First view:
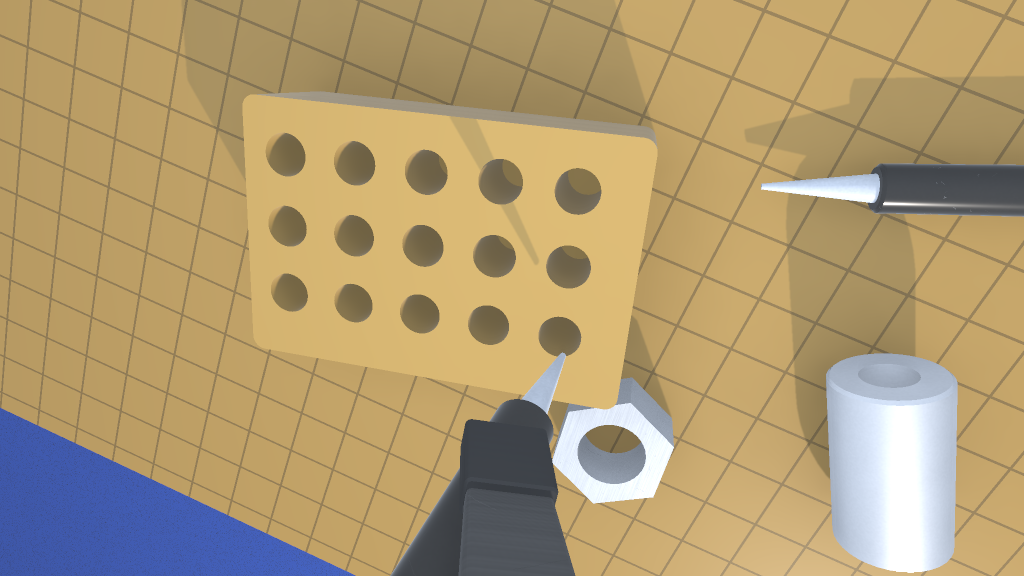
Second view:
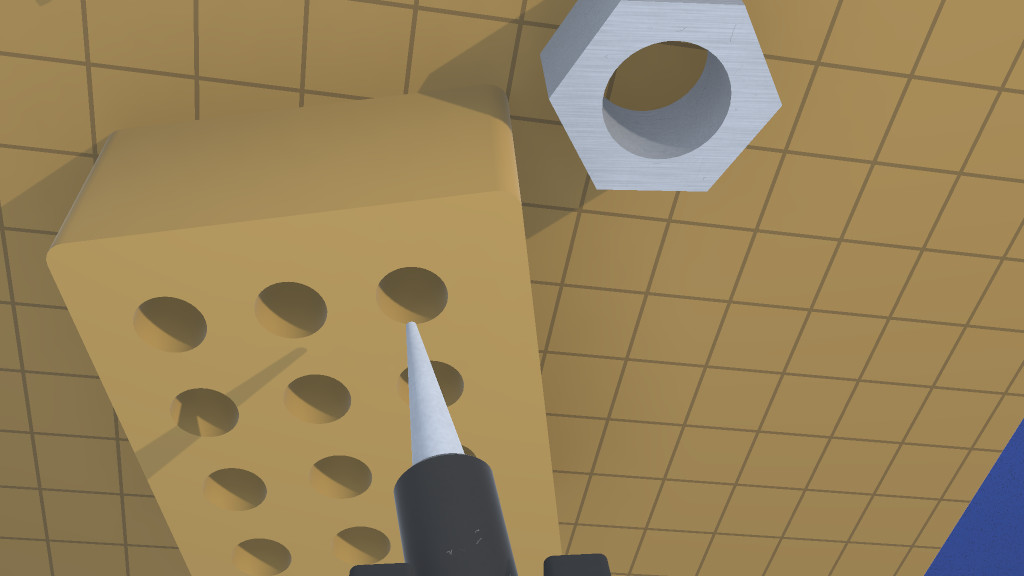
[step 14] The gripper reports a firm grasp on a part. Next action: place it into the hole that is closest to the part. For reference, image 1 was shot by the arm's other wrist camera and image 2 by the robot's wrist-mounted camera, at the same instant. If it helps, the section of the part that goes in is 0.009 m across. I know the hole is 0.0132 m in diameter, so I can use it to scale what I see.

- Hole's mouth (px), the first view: [559, 336]
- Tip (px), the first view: [562, 355]
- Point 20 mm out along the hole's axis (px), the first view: [550, 364]
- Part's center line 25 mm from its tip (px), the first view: [535, 404]
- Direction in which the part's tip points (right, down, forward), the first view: [0.35, -0.41, 0.84]
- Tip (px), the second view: [410, 325]
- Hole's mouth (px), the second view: [411, 296]
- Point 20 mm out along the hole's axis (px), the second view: [410, 367]
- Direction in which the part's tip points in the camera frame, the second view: [-0.21, -0.68, 0.70]
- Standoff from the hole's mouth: 12 mm
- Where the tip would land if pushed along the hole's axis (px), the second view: [412, 284]
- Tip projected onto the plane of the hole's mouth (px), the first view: [567, 339]
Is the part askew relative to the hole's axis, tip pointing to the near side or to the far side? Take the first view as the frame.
Near side
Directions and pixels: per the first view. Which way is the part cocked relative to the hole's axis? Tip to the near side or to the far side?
Near side
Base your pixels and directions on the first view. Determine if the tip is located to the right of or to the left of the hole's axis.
Right
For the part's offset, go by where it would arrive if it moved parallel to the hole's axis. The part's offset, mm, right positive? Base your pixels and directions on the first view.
3 mm
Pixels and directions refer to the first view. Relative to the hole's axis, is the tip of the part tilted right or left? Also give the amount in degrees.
7° right
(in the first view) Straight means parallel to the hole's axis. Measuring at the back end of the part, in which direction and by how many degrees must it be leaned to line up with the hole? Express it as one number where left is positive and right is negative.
-7°
